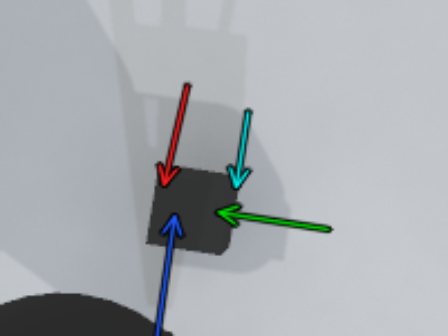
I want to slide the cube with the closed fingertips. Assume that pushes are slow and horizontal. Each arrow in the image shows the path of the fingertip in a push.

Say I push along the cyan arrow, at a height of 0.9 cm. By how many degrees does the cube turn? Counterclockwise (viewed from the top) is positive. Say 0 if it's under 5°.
-15
